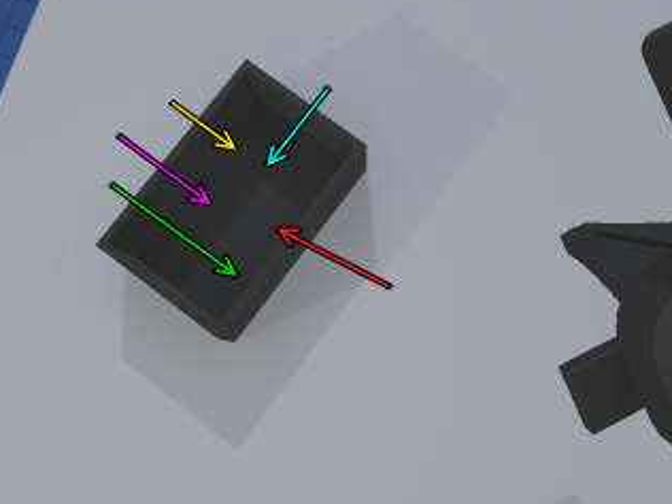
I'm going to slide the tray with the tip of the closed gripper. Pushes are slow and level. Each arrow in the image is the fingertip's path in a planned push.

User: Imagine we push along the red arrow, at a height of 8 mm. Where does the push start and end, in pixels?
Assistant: From (389, 286) to (279, 230)

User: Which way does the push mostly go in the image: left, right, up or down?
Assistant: left

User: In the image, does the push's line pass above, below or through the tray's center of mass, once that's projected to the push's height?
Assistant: Through it

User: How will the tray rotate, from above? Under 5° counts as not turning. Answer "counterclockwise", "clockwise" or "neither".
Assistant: neither
